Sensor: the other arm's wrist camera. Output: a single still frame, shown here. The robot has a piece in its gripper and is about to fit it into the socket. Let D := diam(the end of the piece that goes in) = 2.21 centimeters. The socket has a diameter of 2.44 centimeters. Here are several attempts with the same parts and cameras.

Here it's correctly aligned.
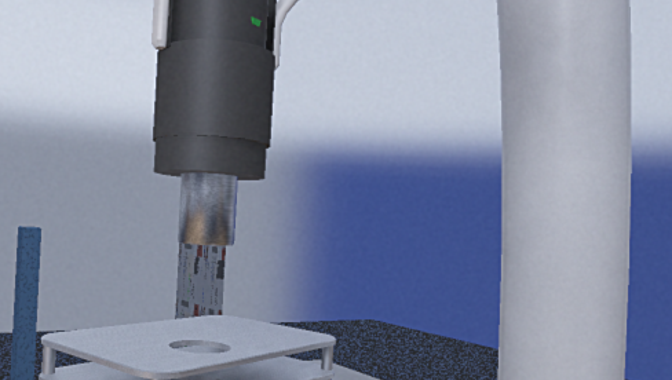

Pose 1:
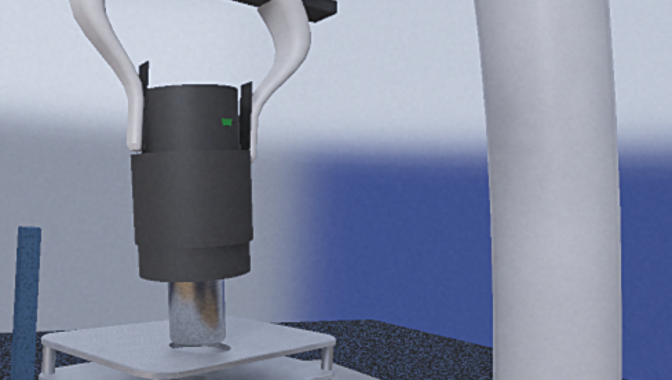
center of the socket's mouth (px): (200, 346)
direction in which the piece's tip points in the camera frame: [0.04, 0.99, 0.10]
